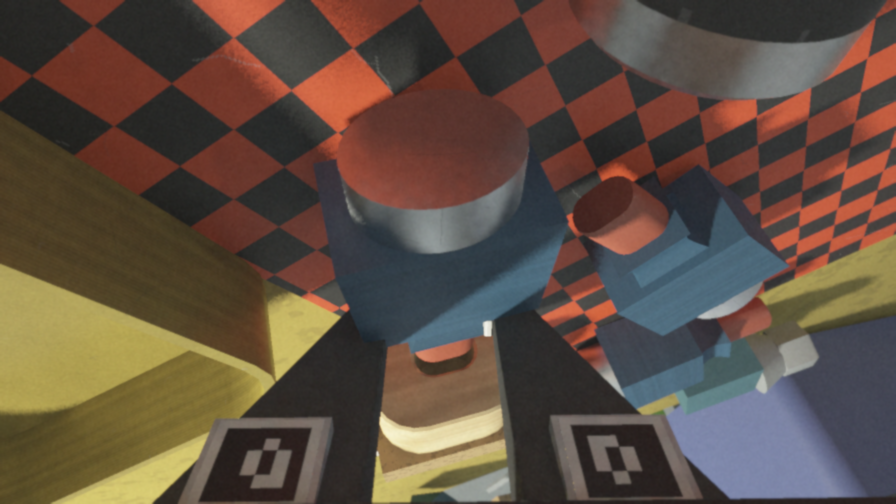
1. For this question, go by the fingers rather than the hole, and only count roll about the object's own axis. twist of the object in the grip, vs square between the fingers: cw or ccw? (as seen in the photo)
ccw
